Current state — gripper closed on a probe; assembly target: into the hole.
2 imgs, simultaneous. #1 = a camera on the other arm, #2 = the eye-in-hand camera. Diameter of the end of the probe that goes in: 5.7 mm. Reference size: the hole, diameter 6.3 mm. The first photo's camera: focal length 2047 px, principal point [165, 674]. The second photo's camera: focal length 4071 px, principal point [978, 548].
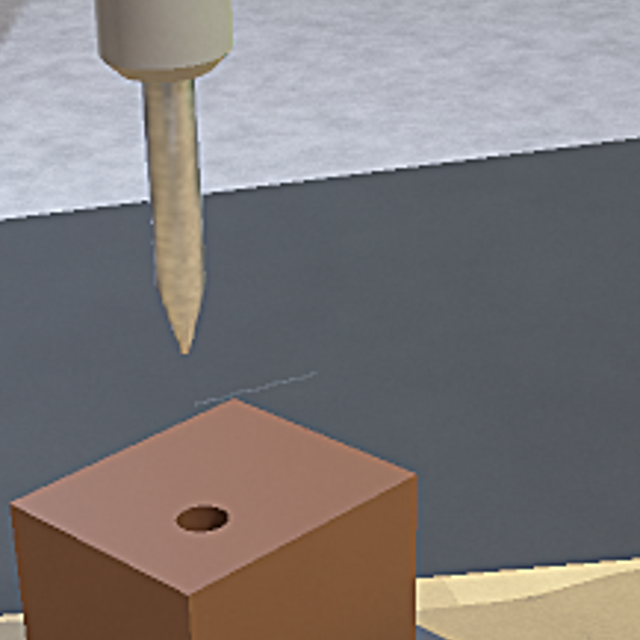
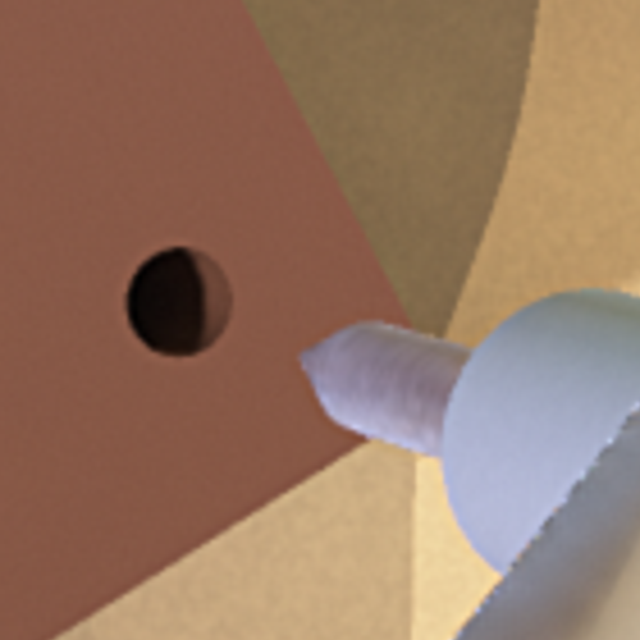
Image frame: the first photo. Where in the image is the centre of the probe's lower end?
[185, 352]
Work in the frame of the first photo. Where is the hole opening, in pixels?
[202, 518]
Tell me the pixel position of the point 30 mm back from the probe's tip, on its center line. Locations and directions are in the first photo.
[168, 91]
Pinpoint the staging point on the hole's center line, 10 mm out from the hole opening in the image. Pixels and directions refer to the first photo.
[197, 443]
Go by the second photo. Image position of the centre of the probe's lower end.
[307, 357]
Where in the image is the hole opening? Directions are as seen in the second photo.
[179, 302]
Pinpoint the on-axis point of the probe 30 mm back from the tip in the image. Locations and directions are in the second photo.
[545, 431]
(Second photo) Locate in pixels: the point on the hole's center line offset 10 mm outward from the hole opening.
[241, 321]
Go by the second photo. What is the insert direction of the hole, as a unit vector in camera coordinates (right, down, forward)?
[-0.51, -0.15, 0.85]
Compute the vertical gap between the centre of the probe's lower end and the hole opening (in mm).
21.4 mm
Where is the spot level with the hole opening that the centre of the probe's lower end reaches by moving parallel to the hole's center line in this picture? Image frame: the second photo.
[169, 314]
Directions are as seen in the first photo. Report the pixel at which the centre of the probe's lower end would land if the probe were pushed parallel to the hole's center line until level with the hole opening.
[196, 517]
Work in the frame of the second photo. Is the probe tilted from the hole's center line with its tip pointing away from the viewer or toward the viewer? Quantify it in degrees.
0°
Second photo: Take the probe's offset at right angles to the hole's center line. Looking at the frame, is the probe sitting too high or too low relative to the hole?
Too low
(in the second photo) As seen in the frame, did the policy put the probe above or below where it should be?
Below
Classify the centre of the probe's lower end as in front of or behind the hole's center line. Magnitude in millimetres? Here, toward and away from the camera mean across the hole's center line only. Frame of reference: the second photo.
In front, 0.4 mm
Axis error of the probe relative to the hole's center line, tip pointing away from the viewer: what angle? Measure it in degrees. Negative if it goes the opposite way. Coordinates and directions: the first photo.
0
